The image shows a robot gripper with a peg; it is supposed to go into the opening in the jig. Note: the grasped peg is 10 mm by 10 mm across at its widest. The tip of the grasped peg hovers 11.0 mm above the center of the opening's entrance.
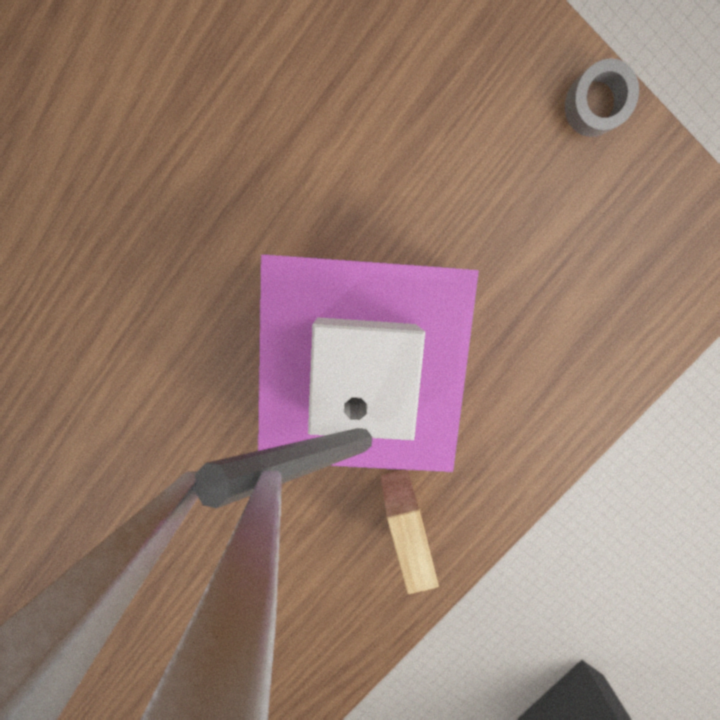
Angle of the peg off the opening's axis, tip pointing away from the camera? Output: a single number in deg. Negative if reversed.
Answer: 16
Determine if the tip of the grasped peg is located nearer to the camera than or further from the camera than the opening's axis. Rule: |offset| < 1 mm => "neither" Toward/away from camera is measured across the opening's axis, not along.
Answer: Further
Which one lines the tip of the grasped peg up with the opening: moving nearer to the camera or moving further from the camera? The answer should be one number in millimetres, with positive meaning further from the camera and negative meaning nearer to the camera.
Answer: -10.4
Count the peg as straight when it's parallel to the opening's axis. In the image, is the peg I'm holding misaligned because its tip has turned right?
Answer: Yes
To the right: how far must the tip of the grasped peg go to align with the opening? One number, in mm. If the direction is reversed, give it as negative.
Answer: -1.8
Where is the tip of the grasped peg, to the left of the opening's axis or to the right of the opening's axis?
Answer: Right
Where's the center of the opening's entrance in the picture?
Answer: (355, 408)
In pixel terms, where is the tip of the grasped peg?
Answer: (361, 439)
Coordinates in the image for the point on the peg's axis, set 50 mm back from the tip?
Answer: (299, 458)
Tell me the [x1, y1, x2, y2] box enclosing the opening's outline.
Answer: [343, 397, 367, 420]
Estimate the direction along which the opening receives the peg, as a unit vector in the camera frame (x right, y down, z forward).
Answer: [-0.03, -0.22, 0.97]
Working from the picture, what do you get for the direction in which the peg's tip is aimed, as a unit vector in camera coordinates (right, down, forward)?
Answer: [0.39, 0.04, 0.92]
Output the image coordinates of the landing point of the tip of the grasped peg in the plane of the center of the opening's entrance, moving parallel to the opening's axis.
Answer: (360, 430)
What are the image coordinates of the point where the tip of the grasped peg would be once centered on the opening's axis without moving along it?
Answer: (356, 416)
